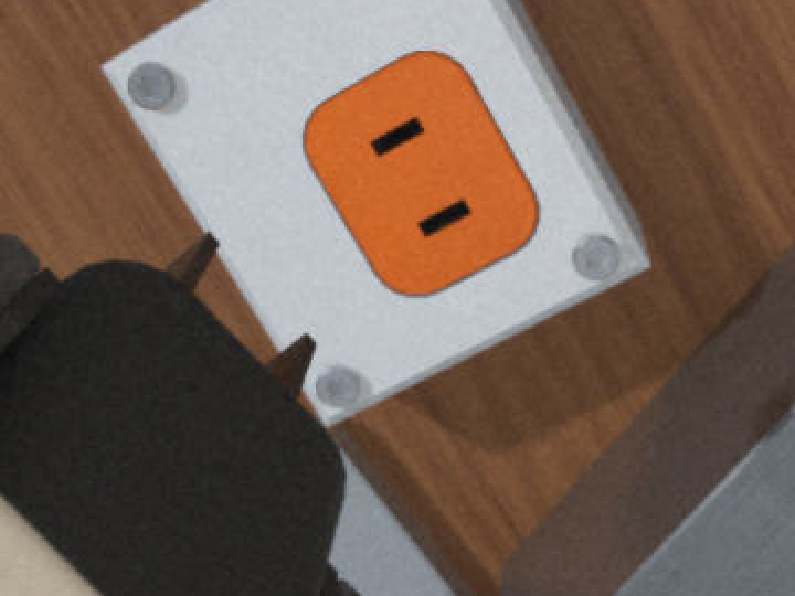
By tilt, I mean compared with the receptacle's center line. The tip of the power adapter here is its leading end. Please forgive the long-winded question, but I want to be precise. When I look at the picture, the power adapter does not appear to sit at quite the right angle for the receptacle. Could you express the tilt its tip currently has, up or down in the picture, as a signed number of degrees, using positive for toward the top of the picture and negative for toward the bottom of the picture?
+5°
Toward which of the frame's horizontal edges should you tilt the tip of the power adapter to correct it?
Toward the bottom edge
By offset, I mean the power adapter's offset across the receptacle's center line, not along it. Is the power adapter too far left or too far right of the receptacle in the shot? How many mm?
Left, 12 mm
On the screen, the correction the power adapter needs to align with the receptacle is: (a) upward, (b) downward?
(b) downward
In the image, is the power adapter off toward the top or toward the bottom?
Top
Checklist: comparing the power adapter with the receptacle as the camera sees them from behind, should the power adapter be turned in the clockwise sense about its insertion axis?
Yes
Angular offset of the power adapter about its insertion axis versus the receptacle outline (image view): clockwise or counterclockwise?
counterclockwise
